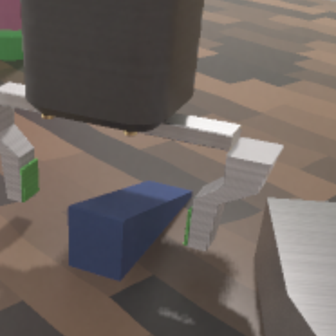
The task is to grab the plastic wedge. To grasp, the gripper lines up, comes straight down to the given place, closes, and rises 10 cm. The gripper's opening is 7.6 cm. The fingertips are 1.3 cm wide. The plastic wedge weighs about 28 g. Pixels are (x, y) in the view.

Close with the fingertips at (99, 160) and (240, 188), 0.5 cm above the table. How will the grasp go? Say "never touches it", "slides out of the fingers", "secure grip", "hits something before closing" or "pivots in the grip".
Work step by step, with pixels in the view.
Way in: clear.
Between the pads: nothing. They close 0.8 cm to the side of it.
Answer: never touches it
